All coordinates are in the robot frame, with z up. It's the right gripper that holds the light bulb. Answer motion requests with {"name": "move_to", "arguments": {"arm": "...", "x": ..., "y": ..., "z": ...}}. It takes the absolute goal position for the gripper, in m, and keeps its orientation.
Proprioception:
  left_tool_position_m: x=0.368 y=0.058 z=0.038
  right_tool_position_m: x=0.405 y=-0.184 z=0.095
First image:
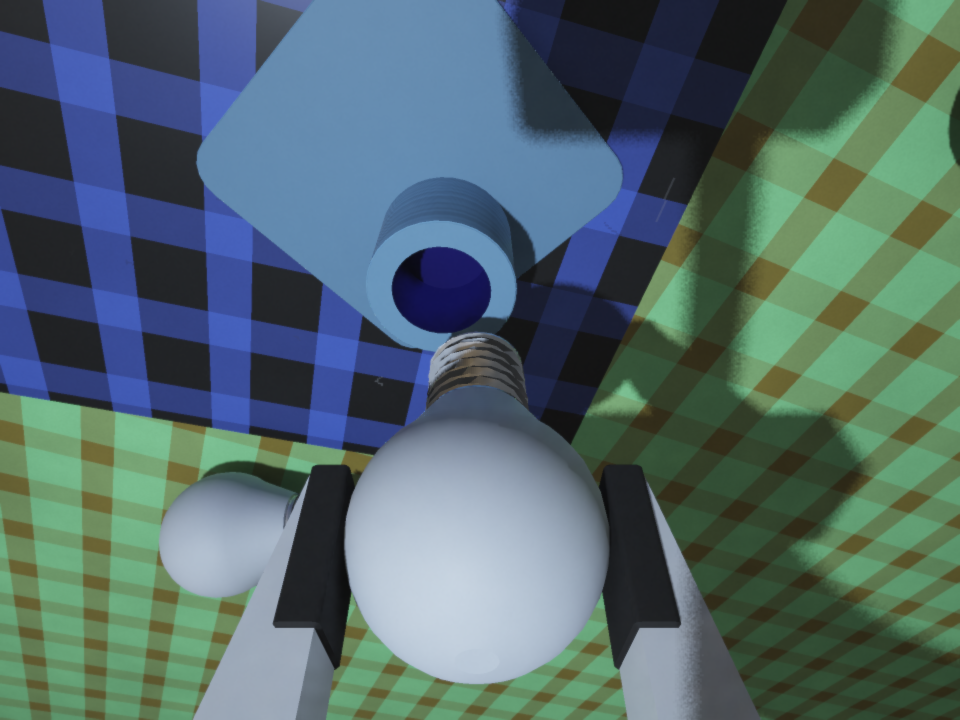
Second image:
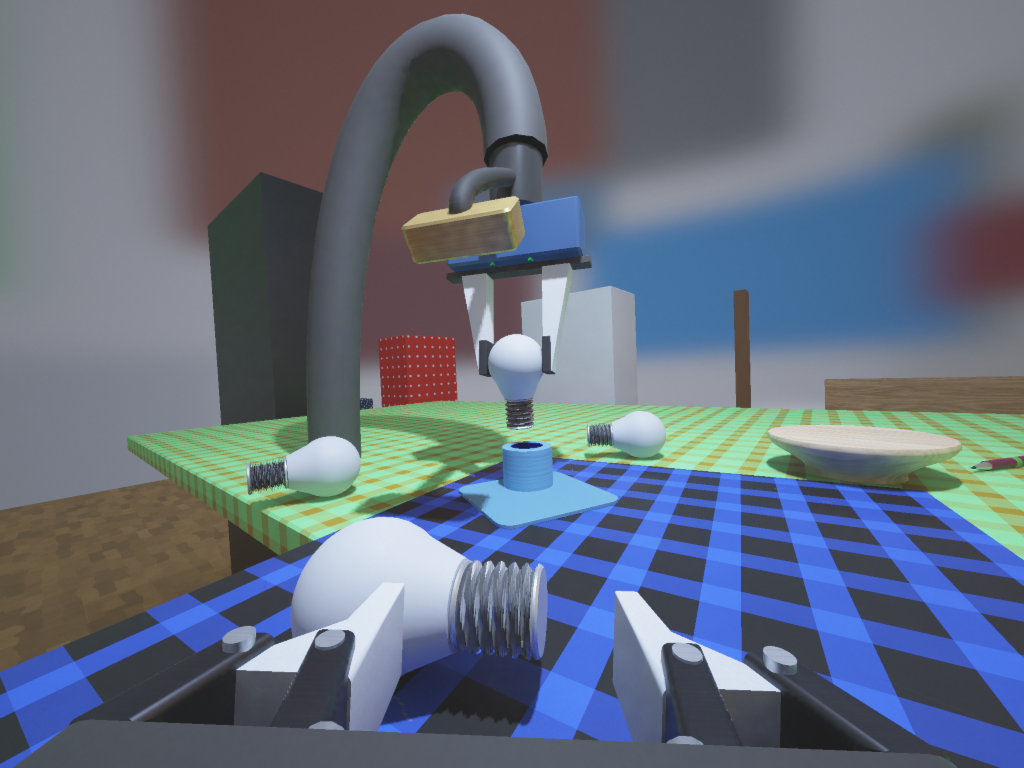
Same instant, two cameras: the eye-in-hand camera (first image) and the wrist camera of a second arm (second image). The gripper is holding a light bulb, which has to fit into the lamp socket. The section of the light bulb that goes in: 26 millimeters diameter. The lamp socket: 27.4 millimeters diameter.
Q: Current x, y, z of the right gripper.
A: x=0.405 y=-0.184 z=0.095
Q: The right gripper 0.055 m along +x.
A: {"name": "move_to", "arguments": {"arm": "right", "x": 0.460, "y": -0.184, "z": 0.095}}
